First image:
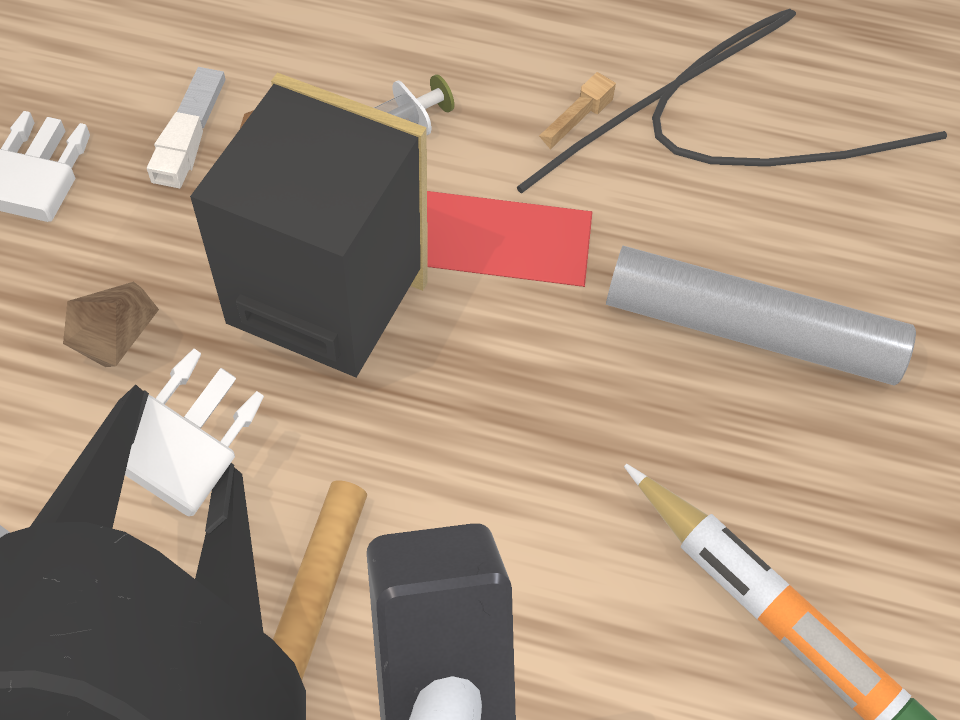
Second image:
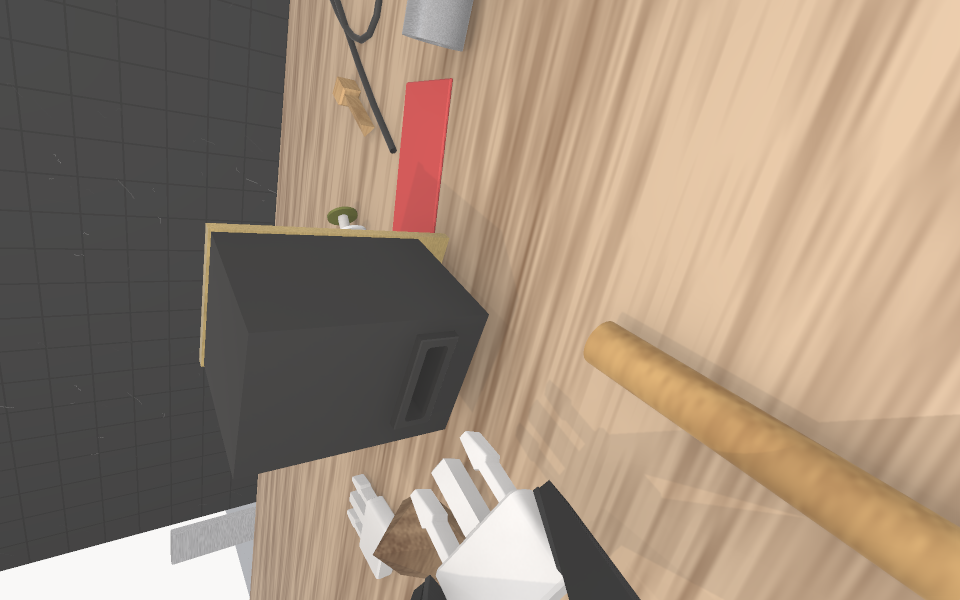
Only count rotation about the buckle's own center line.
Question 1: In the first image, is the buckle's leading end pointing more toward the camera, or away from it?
Away
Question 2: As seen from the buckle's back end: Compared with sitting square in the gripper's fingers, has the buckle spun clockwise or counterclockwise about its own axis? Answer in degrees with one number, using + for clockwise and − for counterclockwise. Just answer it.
-17.7
